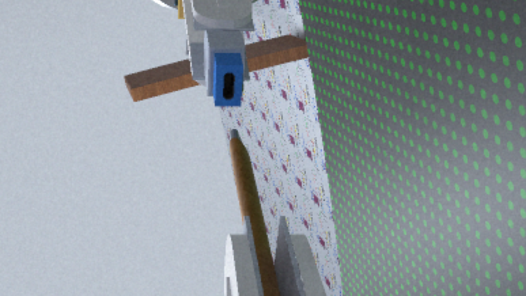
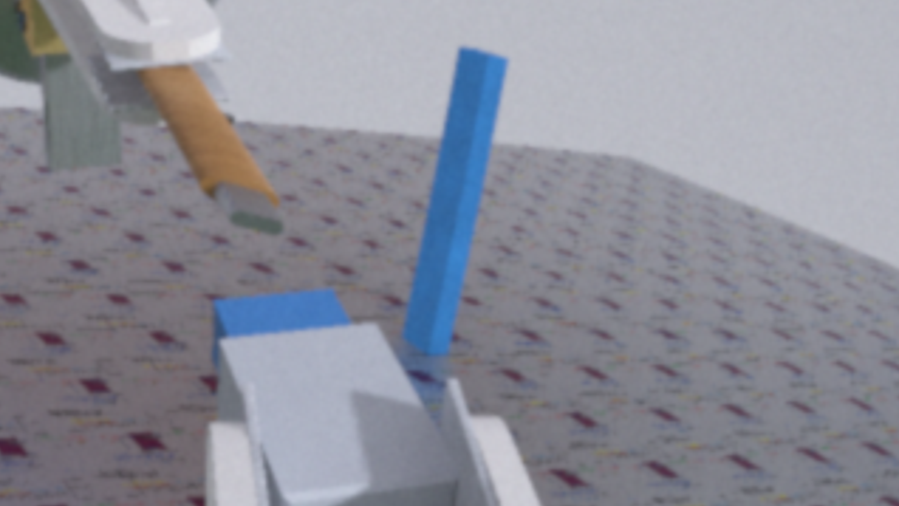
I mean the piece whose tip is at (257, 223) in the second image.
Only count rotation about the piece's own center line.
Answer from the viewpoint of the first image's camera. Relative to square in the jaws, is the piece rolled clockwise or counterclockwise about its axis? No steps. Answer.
counterclockwise

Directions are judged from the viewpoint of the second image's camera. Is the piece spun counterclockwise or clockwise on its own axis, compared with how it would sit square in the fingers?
clockwise

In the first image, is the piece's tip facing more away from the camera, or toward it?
away

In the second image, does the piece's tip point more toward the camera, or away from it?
toward

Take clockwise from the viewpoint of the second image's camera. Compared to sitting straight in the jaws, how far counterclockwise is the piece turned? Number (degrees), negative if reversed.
-22
